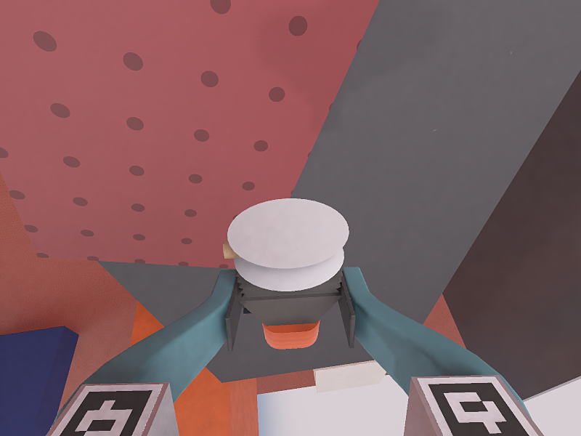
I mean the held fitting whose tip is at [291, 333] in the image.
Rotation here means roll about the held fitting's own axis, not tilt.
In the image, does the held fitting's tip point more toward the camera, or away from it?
away
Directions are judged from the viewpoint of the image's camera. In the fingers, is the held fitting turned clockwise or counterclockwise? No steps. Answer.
counterclockwise
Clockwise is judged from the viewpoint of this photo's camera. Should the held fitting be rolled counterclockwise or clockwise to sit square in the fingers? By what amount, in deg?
2° clockwise
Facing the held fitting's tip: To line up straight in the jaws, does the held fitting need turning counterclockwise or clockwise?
counterclockwise
